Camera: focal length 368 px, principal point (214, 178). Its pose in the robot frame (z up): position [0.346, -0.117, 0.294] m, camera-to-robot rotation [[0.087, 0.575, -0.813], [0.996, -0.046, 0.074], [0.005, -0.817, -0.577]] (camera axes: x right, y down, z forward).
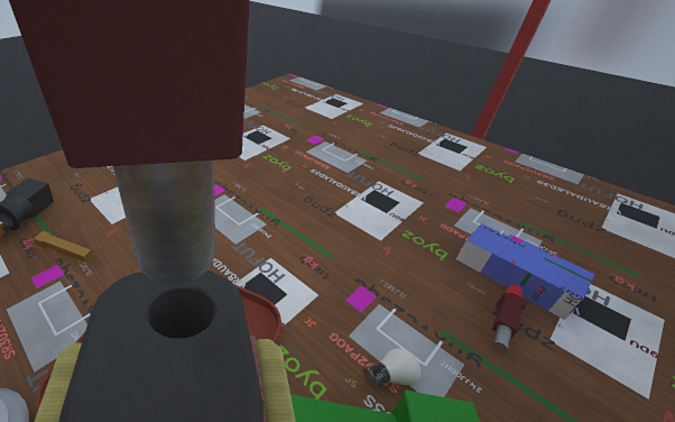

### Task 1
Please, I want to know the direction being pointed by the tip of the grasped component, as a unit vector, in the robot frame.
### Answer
[-0.12, 0.03, -0.99]
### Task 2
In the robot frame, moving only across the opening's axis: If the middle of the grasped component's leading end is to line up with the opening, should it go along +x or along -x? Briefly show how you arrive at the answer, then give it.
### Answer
Move right ≈ 0.2 mm, along [-0.04, 1.00, -0.01]
Move to the far side ≈ 4.7 mm, along [-0.98, -0.04, -0.18]
x: 0.2 × -0.04 + 4.7 × -0.98 = -4.6 mm
Answer: -x
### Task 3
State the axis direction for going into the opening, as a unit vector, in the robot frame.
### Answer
[0.18, 0.00, -0.98]
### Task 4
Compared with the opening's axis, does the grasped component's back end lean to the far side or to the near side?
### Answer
near side
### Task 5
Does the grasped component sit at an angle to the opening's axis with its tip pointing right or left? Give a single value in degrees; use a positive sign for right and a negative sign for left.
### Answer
2
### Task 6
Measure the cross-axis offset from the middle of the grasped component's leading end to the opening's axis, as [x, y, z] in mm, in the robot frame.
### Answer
[-4.6, 0.0, -0.8]
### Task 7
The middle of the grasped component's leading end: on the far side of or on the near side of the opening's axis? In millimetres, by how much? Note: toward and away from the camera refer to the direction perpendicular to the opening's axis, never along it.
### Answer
near side, 4.7 mm
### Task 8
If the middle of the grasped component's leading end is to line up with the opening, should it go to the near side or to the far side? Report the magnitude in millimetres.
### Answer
far side, 4.7 mm
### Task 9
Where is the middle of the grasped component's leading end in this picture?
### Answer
(176, 252)
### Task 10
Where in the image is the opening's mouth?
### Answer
(181, 309)
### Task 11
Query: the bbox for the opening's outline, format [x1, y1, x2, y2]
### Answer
[147, 286, 214, 336]
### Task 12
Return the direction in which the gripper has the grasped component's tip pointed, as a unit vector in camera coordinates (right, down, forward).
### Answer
[0.01, 0.74, 0.67]
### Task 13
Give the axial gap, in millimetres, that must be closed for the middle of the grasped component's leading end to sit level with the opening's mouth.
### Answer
14.4 mm
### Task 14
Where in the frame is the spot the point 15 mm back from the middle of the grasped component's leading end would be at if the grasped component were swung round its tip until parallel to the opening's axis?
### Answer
(169, 142)
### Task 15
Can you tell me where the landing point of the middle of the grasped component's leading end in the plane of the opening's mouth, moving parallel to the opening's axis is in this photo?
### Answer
(181, 333)
